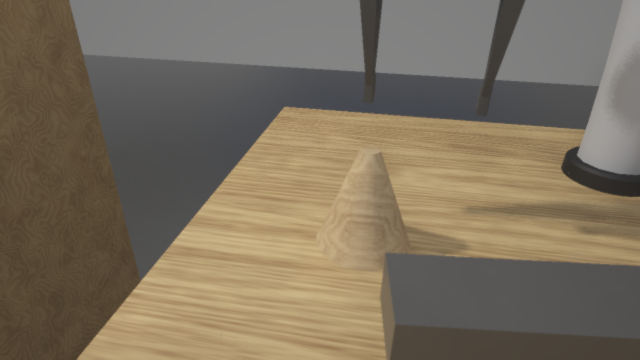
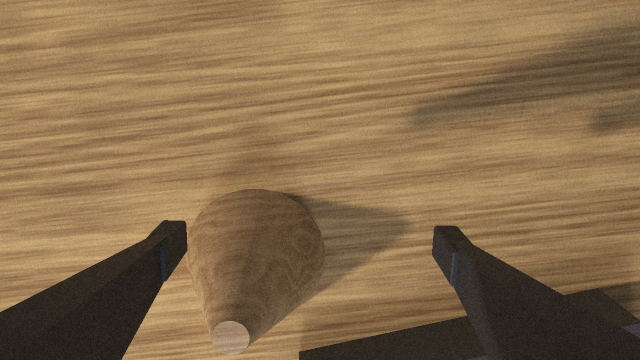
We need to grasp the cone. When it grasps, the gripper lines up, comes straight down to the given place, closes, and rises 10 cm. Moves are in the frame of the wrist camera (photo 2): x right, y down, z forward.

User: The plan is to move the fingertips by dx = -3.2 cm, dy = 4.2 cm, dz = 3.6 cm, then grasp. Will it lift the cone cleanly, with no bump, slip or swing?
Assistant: Yes

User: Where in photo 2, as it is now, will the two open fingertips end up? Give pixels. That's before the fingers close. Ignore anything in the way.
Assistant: (133, 330) and (333, 333)

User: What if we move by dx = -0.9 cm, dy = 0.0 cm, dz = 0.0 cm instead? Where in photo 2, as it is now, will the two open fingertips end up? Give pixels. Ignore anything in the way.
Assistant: (161, 236) and (406, 240)

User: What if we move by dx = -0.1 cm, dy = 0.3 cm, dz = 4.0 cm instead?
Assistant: (211, 231) and (407, 235)

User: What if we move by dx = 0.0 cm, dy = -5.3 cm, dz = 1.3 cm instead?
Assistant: (197, 83) and (424, 89)

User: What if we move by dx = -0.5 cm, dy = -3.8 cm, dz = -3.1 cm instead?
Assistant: (134, 107) and (440, 114)

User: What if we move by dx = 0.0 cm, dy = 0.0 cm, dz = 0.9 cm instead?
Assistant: (194, 233) and (426, 237)

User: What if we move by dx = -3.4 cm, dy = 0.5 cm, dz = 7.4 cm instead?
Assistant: (159, 228) and (327, 231)

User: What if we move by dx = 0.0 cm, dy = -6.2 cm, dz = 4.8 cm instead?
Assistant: (218, 79) and (406, 83)

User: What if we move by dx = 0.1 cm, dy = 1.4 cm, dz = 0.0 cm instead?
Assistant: (190, 279) and (435, 283)
